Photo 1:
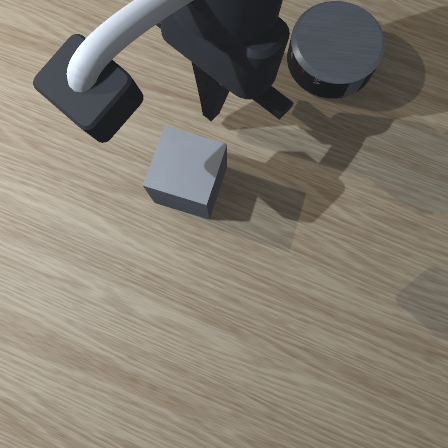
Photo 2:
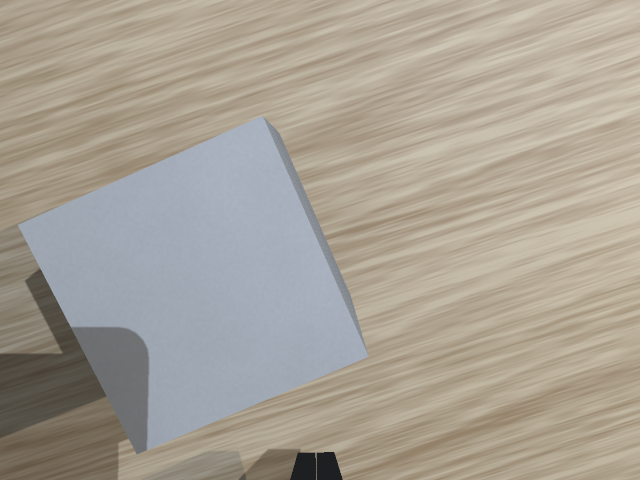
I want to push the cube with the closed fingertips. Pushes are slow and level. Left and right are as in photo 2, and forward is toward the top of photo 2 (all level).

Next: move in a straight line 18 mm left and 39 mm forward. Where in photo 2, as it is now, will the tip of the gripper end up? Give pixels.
(247, 328)

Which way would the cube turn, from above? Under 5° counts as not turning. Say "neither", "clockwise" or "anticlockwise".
neither

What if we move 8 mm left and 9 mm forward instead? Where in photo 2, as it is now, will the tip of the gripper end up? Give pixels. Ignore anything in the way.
(287, 435)
